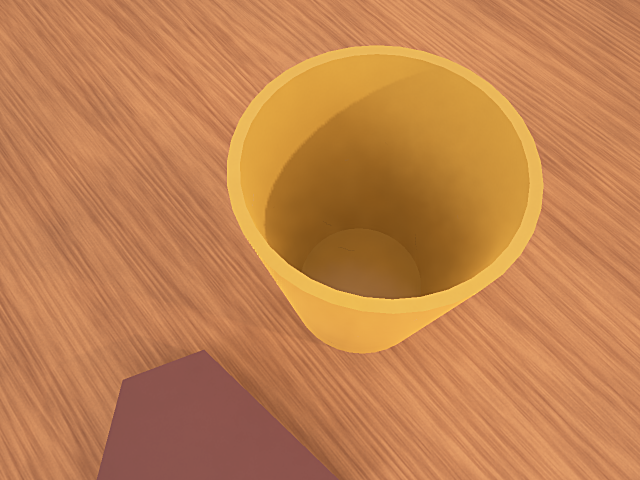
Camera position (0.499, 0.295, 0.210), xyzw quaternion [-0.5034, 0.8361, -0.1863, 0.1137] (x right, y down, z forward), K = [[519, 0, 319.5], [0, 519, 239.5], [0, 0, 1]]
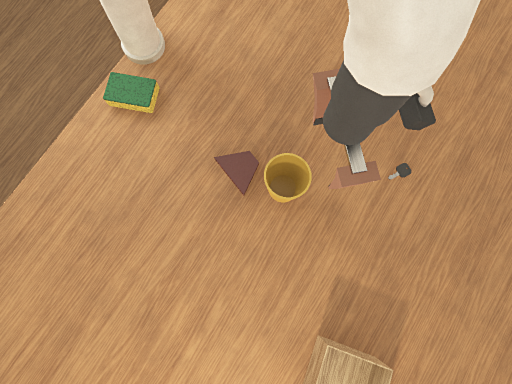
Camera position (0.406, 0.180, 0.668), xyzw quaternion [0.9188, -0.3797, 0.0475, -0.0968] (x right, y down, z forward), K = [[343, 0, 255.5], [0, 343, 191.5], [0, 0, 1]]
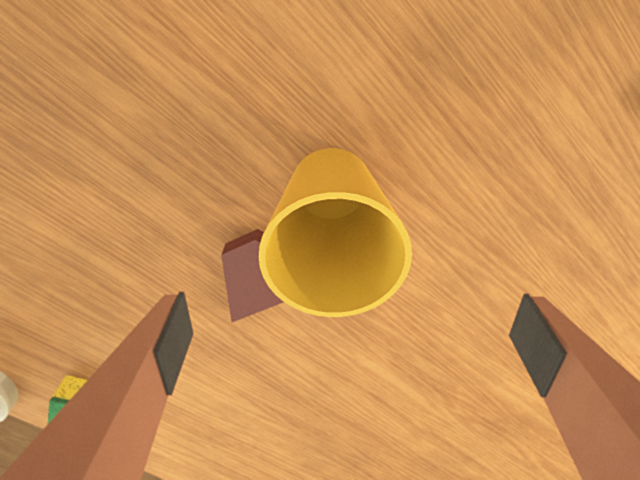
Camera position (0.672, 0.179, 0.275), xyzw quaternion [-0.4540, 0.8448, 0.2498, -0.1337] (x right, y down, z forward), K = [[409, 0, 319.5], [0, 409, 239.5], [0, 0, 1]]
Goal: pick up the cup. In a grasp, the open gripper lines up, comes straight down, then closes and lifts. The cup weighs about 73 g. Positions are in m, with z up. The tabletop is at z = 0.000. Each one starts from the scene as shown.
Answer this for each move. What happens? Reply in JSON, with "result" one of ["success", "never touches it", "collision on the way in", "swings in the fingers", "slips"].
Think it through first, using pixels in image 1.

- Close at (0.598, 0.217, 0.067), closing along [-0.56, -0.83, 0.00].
Open fingertips: (251, 82) and (522, 104)
Their height above the table: 0.067 m
Way in: clear.
The fingers overlap it by 0.028 m from their tips.
They meet a corner or a slope.
That's too steep for friction to hold.
Answer: {"result": "slips"}

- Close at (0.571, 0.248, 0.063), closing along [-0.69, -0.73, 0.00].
Open fingertips: (208, 161) and (491, 228)
Their height above the table: 0.063 m
Way in: a finger hits the cup at (534, 150).
Answer: {"result": "collision on the way in"}

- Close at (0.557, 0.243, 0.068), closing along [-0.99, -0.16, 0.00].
Open fingertips: (292, 115) and (493, 334)
Their height above the table: 0.068 m
Way in: clear.
The fingers overlap it by 0.026 m from their tips.
Width at the pads: 0.080 m
Once gripped, the pads press on it about 5° from head-on.
Weight: about 73 g
Center of mass: (368, 242), 0.001 m horizontally from the middle of where it's gripped
The pads can hold that.
Answer: {"result": "success"}
